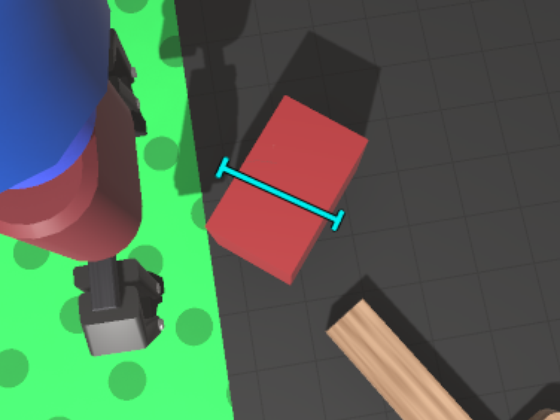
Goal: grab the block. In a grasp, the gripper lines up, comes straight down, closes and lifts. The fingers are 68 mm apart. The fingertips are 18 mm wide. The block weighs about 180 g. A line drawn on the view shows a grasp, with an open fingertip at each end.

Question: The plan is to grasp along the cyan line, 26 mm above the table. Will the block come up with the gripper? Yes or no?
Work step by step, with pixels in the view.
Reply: Open fingertips: (222, 167) and (337, 220)
Way in: clear.
The fingers overlap it by 28 mm from their tips.
Width at the pads: 48 mm
Once gripped, the pads press on it head-on.
Weight: about 180 g
Center of mass: (288, 195), 1 mm horizontally from the middle of where it's gripped
The pads can hold that.
Answer: Yes
